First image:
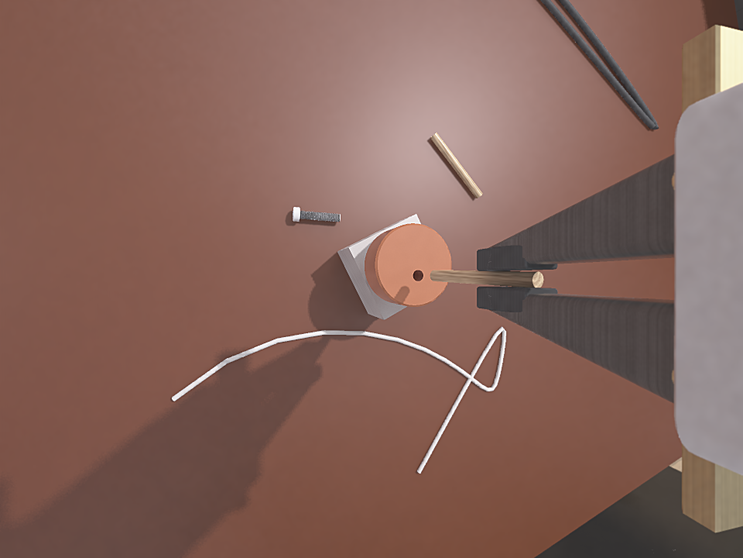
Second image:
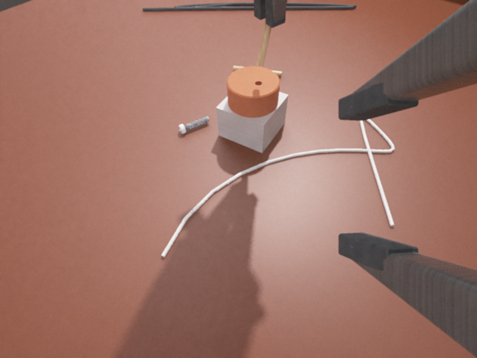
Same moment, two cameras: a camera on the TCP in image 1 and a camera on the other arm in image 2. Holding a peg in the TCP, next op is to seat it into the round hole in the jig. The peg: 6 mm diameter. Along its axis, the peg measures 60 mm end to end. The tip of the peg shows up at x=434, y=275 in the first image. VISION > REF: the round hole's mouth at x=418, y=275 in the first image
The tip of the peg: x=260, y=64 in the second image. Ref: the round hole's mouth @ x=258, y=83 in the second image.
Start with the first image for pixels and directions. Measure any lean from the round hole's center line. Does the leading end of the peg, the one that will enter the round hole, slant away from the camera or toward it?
toward
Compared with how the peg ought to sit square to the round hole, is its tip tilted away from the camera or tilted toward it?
Toward it
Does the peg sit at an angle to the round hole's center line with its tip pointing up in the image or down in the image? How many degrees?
1 degree up
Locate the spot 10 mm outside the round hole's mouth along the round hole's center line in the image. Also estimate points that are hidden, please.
x=426, y=275
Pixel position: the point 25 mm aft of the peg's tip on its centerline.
x=468, y=277
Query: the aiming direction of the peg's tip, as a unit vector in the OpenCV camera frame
[-0.45, -0.04, 0.89]
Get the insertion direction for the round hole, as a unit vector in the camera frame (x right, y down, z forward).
[-0.30, -0.01, 0.96]
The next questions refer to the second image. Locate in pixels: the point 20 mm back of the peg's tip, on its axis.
x=264, y=41
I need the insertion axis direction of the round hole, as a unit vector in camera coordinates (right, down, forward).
[0.03, 0.63, 0.77]
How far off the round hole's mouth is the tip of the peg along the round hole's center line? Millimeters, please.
18 mm
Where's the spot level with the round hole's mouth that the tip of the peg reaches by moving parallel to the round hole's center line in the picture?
x=259, y=82
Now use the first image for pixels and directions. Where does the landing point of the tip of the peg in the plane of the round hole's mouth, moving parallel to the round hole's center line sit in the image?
x=419, y=275
